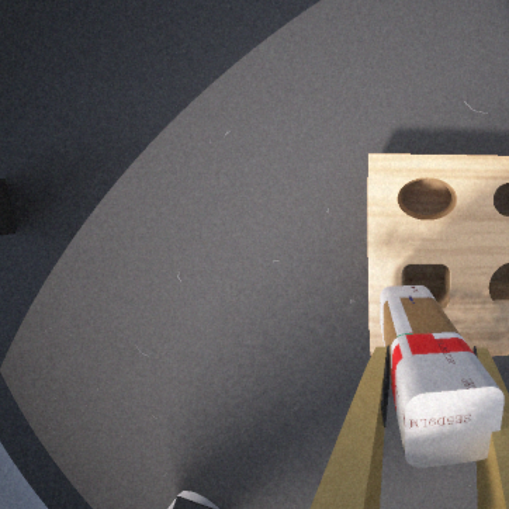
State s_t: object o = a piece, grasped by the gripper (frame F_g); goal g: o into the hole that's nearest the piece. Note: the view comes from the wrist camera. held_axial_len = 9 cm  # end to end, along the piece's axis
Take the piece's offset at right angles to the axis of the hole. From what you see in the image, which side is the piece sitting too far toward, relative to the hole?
The left

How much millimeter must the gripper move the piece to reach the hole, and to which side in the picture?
9.2 mm to the right

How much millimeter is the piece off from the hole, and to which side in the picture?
9.2 mm to the left

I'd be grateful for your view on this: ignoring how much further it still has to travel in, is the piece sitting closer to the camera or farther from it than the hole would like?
farther

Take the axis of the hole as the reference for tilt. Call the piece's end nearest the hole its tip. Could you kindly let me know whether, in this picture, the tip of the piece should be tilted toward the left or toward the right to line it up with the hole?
The tip should be tilted toward the right.
